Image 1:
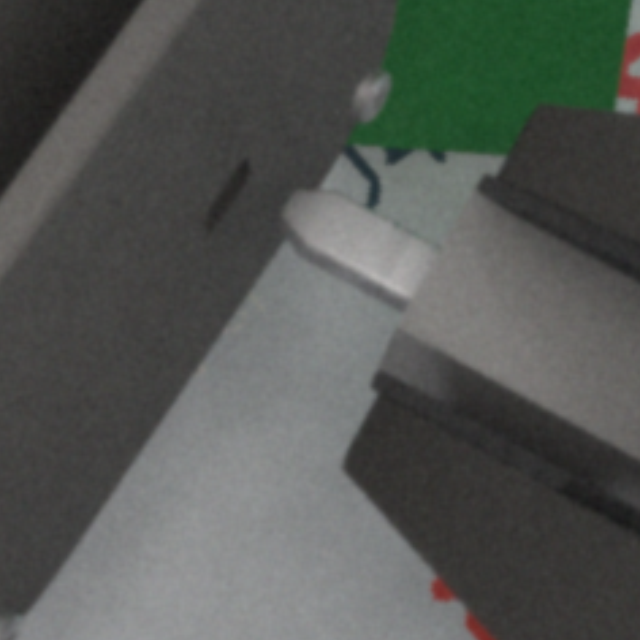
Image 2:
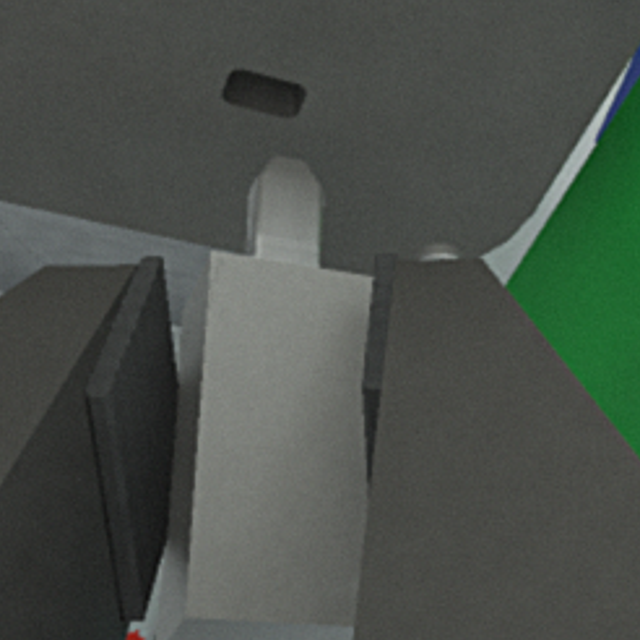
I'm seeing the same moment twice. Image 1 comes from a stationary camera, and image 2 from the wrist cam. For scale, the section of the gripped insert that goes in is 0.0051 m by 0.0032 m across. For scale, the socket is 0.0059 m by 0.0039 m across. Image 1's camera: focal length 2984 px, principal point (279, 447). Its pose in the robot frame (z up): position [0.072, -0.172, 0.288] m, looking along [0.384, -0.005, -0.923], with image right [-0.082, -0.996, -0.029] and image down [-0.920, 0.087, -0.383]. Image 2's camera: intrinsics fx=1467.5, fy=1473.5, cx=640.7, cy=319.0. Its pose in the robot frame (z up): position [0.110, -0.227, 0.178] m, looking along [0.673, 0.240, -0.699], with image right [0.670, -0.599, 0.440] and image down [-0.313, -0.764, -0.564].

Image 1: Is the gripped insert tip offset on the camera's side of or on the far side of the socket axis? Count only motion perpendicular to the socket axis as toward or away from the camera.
far side

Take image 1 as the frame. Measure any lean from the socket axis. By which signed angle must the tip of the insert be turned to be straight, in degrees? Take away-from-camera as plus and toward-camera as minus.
+10°

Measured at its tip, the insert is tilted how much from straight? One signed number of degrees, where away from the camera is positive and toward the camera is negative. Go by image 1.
-10°

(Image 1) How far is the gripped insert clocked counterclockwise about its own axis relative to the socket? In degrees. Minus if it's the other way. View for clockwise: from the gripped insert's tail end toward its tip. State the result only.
0

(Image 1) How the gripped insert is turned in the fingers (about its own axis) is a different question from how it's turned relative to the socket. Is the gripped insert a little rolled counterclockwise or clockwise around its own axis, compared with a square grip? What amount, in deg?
clockwise, 21°
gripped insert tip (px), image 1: (287, 206)
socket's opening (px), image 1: (227, 196)
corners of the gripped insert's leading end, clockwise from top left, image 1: (297, 188), (294, 196), (277, 225), (280, 217)
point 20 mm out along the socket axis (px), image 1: (468, 326)
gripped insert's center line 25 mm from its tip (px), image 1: (589, 371)
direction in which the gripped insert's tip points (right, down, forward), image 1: [-0.87, -0.48, 0.05]
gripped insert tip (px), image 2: (287, 163)
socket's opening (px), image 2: (264, 94)
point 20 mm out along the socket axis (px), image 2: (244, 306)
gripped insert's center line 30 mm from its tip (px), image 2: (270, 543)
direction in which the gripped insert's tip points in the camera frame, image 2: [-0.07, -0.89, 0.44]
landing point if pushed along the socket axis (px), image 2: (290, 133)
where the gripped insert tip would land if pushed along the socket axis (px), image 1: (250, 187)
